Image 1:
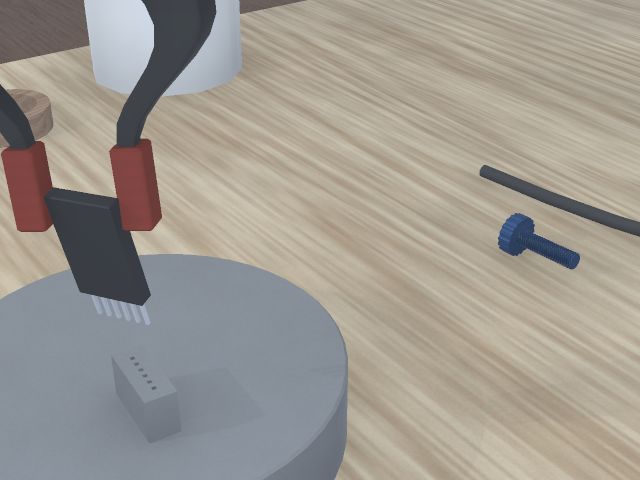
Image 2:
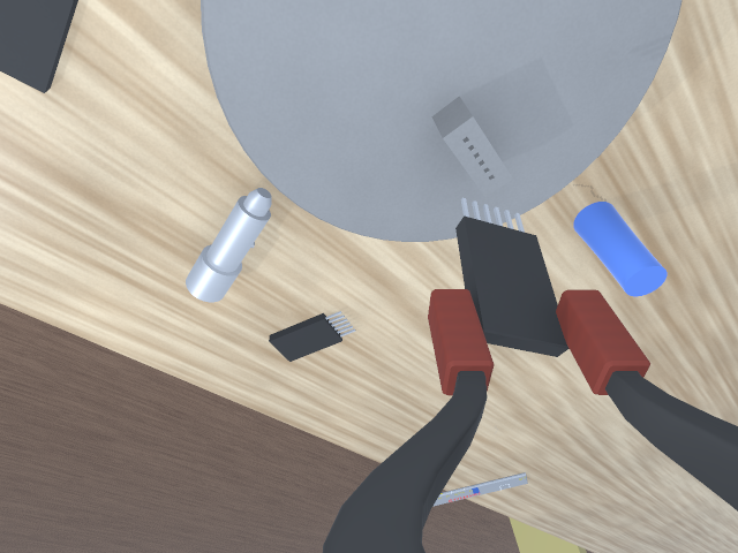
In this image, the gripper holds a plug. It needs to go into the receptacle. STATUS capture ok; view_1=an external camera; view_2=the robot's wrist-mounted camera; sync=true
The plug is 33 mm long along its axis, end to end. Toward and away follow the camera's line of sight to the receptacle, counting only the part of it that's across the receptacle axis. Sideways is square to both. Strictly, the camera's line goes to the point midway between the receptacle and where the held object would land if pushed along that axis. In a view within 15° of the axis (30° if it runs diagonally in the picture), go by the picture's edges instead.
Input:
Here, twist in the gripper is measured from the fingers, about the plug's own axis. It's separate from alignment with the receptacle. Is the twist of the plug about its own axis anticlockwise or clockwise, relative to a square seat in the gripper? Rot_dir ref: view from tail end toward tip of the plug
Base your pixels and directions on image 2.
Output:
Clockwise

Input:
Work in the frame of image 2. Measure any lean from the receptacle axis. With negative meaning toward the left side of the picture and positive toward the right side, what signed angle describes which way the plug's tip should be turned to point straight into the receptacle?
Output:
-10°

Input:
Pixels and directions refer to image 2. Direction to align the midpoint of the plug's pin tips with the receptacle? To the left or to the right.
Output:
Right

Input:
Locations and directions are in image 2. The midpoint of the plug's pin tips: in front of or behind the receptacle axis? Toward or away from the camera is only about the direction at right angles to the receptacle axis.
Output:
Behind

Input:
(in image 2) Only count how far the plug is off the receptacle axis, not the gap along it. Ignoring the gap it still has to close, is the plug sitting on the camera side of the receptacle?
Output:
No

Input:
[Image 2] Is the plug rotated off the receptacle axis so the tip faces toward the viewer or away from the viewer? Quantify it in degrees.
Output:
4 degrees toward

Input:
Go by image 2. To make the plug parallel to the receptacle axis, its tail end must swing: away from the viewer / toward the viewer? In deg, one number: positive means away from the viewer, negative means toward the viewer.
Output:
-4

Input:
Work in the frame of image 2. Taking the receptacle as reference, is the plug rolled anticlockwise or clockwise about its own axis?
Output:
Anticlockwise
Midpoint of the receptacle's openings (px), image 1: (143, 372)
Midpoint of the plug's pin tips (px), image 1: (124, 318)
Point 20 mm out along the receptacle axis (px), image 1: (134, 300)
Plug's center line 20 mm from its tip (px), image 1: (98, 248)
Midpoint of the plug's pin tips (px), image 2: (490, 206)
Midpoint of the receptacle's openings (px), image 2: (479, 159)
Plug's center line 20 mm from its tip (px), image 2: (507, 281)
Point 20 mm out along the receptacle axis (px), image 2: (507, 207)
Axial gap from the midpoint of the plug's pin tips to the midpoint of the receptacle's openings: 17 mm
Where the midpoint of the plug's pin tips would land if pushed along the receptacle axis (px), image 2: (469, 168)
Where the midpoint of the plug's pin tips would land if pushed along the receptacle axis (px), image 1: (131, 377)
